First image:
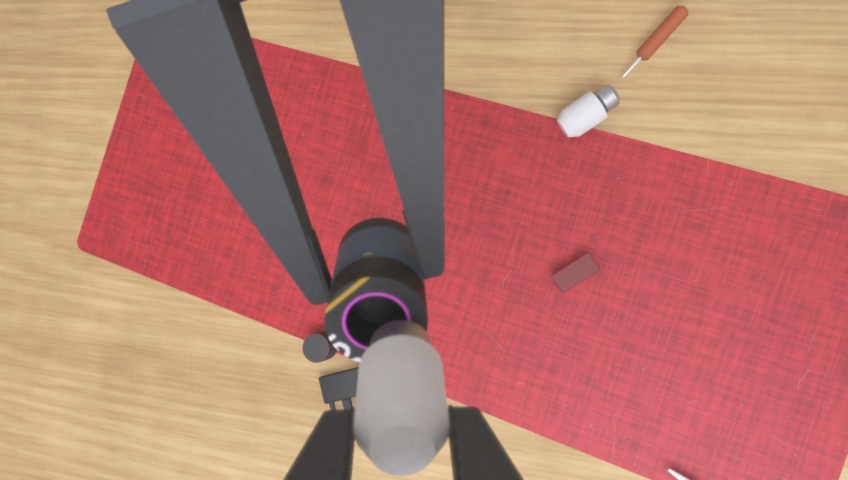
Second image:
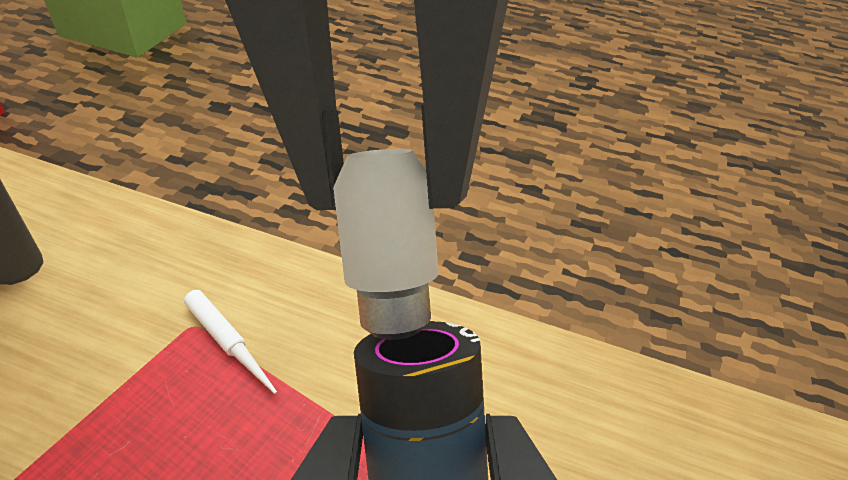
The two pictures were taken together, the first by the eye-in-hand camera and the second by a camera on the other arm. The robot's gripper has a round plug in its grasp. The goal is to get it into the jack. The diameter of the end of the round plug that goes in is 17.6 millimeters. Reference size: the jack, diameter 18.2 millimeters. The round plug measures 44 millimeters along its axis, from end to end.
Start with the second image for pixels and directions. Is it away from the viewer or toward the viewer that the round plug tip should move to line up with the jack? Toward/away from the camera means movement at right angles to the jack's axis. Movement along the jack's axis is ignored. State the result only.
toward

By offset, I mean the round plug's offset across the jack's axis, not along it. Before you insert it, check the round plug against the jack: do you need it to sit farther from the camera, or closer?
Closer

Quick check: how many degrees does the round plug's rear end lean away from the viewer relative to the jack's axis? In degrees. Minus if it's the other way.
0
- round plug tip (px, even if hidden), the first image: (400, 340)
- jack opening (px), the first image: (376, 322)
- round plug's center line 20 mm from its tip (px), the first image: (401, 384)
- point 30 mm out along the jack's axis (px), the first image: (373, 389)
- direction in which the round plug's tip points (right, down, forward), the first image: [-0.04, -0.42, 0.91]
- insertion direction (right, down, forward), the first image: [-0.04, -0.42, 0.91]
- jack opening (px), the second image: (417, 345)
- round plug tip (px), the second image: (396, 329)
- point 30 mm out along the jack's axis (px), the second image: (406, 222)
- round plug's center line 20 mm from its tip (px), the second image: (389, 252)
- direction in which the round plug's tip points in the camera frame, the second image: [0.08, 0.96, 0.25]
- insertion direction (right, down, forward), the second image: [0.08, 0.96, 0.25]
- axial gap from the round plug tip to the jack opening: 1.4 mm
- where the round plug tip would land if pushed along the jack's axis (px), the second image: (397, 334)
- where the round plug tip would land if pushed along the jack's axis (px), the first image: (400, 338)

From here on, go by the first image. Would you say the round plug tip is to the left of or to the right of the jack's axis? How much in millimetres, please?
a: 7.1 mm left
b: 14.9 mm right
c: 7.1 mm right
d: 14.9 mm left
c

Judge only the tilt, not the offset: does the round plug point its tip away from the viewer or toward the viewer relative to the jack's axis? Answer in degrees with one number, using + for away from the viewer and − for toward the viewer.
0
